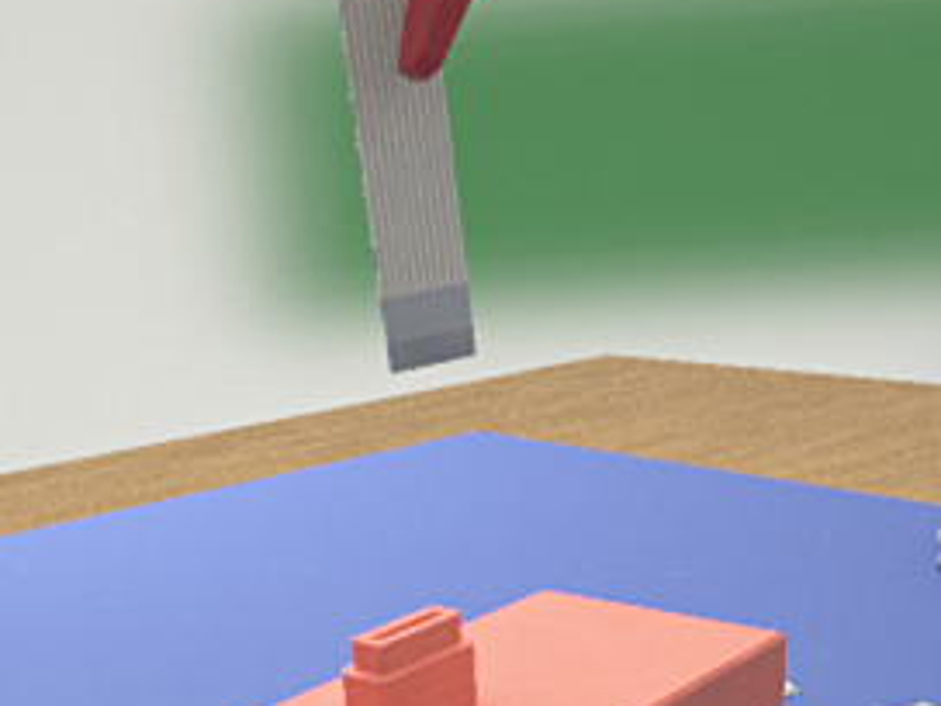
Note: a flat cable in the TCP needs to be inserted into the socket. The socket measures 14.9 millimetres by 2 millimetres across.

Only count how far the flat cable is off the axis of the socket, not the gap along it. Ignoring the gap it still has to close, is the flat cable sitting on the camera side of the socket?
Yes
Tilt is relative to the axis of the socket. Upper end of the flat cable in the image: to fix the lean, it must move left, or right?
right
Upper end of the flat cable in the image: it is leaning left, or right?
left
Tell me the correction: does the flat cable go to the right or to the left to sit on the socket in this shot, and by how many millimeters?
To the left, 7 millimeters
